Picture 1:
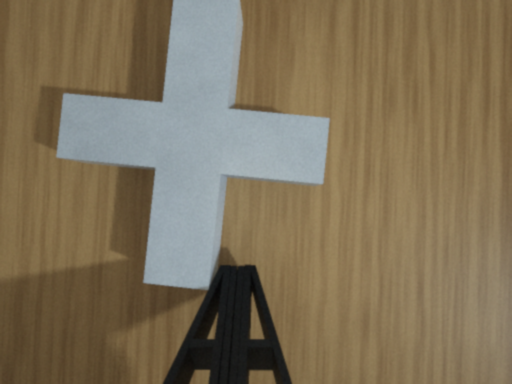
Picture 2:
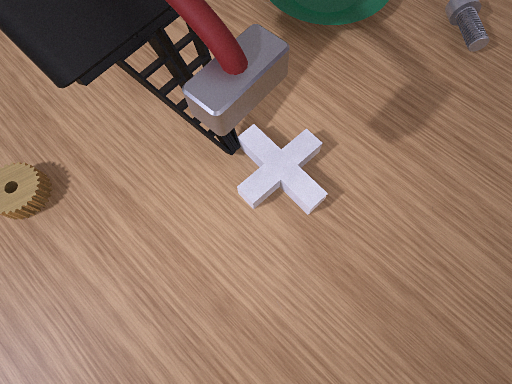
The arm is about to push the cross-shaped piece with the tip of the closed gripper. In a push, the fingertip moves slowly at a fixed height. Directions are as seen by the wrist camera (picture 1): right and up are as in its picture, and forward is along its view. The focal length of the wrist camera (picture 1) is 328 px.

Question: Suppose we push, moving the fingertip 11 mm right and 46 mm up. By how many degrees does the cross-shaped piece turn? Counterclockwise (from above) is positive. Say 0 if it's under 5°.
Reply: 16

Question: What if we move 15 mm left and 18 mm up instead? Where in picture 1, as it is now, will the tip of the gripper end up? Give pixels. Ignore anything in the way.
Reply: [196, 223]

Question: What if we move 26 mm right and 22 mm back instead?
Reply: [326, 294]

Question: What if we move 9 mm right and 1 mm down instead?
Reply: [264, 277]

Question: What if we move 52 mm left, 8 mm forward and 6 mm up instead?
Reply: [102, 254]
